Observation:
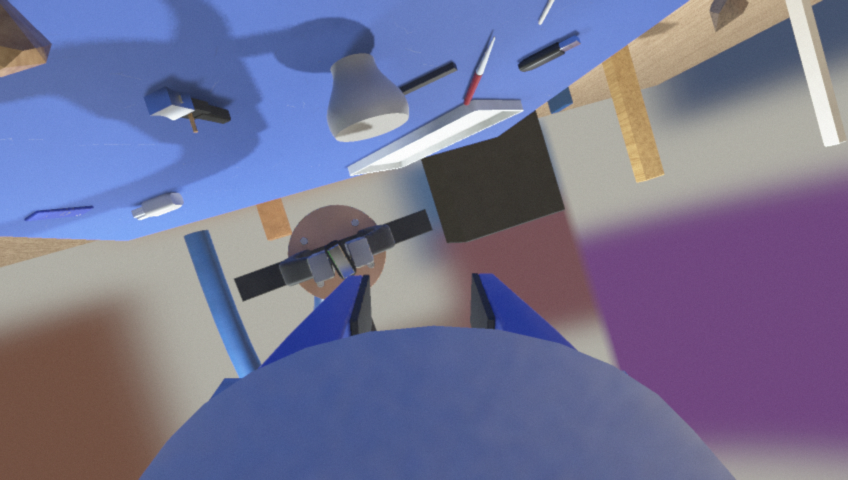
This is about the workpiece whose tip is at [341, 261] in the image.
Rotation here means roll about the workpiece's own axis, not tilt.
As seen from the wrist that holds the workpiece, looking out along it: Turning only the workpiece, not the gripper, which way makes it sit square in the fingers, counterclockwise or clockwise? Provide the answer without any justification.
Counterclockwise

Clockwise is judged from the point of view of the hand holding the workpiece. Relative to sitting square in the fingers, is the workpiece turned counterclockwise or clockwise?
Clockwise
